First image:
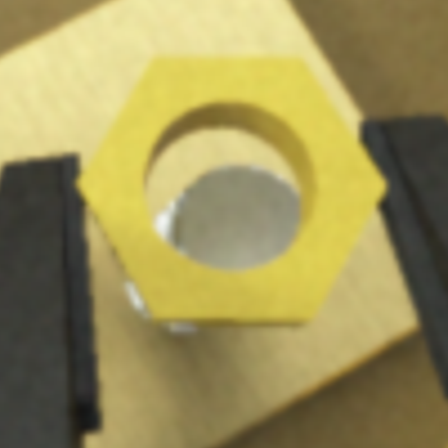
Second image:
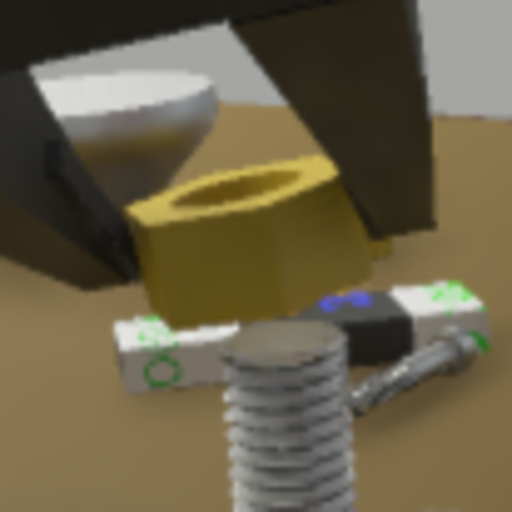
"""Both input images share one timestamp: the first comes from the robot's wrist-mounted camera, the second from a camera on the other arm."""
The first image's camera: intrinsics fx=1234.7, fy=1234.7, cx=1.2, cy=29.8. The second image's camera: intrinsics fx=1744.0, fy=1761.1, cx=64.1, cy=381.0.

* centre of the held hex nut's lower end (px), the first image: (222, 204)
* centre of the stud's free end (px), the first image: (244, 230)
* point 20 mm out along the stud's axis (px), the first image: (288, 199)
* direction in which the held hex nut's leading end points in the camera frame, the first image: [0.11, 0.28, 0.95]
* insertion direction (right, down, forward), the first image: [-0.03, 0.30, 0.95]
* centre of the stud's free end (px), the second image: (283, 336)
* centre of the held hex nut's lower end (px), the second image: (258, 295)
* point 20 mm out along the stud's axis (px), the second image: (272, 177)
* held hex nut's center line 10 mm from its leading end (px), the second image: (241, 217)
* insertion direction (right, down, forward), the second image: [0.10, 0.95, 0.29]
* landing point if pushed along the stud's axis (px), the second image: (261, 332)
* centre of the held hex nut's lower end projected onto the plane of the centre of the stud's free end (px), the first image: (213, 211)
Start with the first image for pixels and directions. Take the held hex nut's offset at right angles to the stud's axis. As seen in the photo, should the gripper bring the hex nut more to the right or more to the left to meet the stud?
It should bring it more to the right.
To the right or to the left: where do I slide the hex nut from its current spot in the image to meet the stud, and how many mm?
To the right, 3.3 mm
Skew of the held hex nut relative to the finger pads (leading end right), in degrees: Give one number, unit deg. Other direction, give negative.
0
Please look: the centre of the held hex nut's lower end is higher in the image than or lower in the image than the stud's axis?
higher
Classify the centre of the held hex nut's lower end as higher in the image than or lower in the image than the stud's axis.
higher
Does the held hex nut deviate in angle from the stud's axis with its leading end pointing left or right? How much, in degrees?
right, 8°
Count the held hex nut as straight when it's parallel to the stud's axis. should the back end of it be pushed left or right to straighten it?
right
